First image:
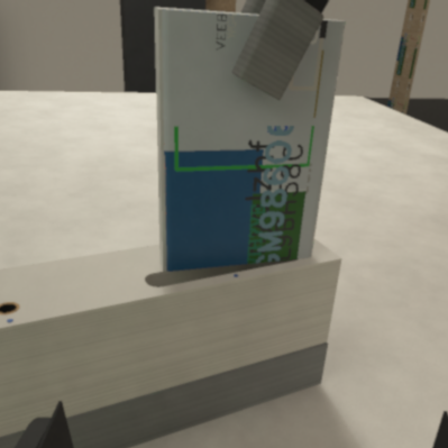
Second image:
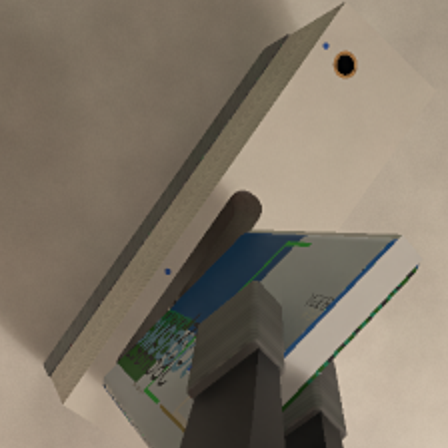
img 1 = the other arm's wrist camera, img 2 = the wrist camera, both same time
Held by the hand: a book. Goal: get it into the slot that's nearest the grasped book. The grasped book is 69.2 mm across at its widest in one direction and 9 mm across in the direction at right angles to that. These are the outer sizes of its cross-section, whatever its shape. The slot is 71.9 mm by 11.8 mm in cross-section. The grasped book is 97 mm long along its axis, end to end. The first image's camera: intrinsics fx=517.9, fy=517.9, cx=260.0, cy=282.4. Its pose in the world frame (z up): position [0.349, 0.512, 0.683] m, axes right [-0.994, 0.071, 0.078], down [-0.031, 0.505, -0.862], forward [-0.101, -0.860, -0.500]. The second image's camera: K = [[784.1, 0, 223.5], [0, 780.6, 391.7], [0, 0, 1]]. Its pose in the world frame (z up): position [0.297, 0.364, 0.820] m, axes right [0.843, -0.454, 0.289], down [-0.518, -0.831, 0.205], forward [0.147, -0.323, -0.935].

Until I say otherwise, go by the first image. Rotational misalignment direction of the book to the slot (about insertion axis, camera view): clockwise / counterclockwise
clockwise
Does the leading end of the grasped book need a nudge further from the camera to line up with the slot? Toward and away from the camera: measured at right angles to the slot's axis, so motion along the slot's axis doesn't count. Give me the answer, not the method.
no
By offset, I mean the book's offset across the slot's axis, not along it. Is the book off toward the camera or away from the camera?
away from the camera
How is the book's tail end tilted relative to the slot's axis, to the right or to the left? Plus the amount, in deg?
0.0 deg
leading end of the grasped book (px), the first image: (239, 259)
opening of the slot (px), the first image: (226, 266)
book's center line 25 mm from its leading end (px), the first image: (243, 207)
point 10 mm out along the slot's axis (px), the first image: (227, 245)
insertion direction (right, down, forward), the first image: [-0.08, 0.86, 0.50]
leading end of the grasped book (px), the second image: (183, 314)
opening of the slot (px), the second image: (189, 287)
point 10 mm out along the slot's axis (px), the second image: (197, 290)
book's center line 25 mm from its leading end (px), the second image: (204, 324)
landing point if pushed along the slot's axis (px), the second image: (183, 314)
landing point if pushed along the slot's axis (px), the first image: (239, 260)
